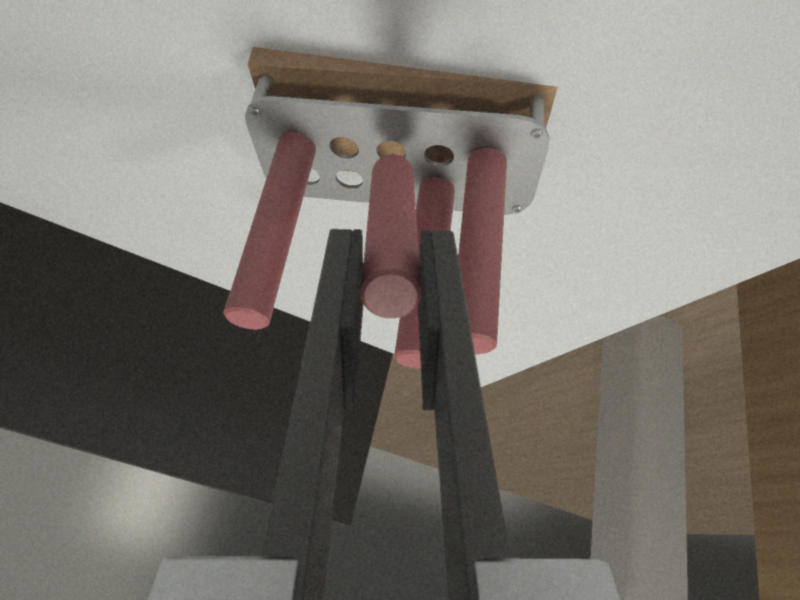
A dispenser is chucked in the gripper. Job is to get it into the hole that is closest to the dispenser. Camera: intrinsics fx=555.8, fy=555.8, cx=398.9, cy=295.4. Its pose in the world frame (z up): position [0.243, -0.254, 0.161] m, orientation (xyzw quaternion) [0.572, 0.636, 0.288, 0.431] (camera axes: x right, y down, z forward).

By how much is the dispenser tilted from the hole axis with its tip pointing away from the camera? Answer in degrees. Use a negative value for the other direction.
28

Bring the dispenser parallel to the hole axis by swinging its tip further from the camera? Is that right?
No

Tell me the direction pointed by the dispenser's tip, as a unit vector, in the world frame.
[0.45, -0.21, -0.87]

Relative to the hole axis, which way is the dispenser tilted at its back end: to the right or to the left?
Right

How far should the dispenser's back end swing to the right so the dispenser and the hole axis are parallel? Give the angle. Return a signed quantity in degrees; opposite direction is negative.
-3

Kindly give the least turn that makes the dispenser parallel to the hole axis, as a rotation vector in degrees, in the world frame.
[8, 26, -2]

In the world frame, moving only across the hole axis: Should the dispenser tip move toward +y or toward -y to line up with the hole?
-y

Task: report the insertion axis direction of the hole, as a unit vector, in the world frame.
[0.00, -0.09, -1.00]

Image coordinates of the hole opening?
(391,151)

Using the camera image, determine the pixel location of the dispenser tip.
(392,155)

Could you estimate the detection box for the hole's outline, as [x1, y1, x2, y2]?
[376, 140, 406, 162]

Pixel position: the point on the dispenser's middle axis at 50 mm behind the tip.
(391,216)

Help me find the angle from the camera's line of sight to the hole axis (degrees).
48°

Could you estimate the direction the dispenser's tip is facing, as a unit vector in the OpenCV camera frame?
[0.00, -0.57, 0.82]

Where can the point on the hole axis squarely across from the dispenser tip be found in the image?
(390,155)

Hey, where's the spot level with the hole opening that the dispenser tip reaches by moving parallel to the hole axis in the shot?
(393,151)

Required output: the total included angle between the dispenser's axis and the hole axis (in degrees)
28°
